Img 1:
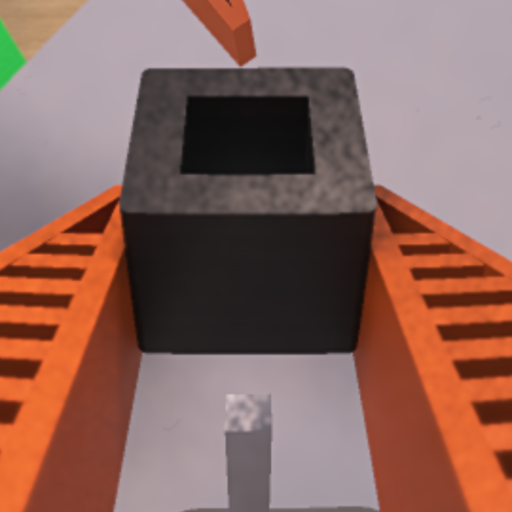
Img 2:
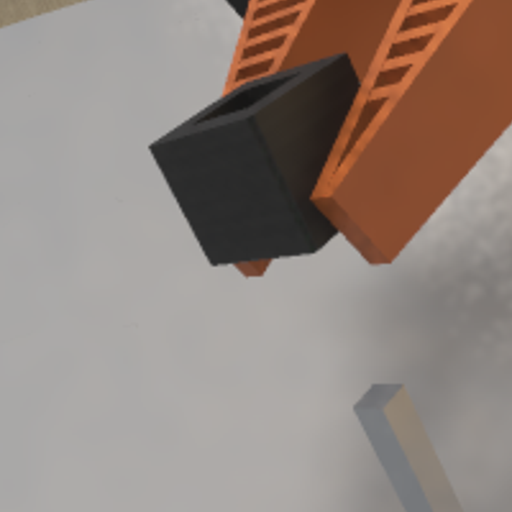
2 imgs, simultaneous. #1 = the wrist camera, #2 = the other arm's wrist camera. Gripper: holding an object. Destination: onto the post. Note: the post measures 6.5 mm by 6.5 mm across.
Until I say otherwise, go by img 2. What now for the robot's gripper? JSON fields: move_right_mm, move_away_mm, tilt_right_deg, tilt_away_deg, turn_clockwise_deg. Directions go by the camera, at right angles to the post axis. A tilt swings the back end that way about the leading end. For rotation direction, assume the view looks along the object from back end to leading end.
{"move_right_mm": -1.7, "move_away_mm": -1.6, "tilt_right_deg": 0, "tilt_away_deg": 0, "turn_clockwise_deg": 0}
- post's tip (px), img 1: (248, 412)
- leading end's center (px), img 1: (247, 276)
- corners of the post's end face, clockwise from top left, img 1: (225, 394), (271, 393), (271, 431), (224, 431)
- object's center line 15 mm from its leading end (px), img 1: (247, 177)
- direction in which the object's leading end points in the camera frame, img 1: [0.01, 0.85, 0.53]
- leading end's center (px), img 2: (305, 220)
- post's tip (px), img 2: (378, 396)
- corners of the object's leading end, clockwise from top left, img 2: (208, 267), (297, 193), (404, 175), (315, 254)
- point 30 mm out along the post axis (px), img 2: (301, 238)
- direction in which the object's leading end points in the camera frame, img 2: [0.36, 0.78, 0.51]
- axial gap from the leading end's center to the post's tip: 32 mm
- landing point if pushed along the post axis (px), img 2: (385, 387)
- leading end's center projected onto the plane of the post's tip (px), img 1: (249, 426)
